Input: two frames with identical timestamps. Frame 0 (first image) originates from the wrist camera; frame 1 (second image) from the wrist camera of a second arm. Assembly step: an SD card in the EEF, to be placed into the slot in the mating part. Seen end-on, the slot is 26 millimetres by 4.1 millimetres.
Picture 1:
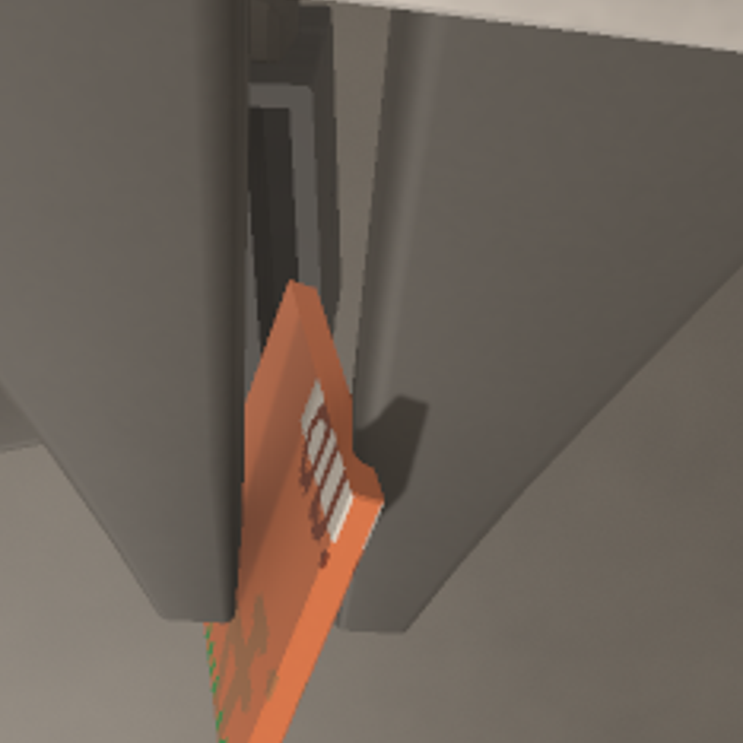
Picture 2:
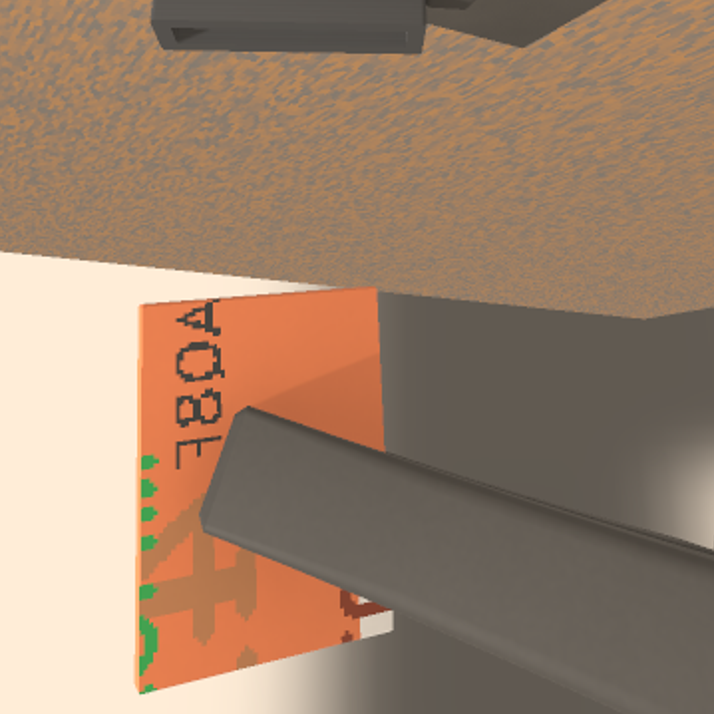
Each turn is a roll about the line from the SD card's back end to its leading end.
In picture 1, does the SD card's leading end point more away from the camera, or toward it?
Away
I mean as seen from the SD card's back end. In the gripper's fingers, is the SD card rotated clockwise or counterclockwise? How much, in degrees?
Clockwise, 15.9°
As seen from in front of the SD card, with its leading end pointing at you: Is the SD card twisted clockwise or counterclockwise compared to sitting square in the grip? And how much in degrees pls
Counterclockwise, 15.9°
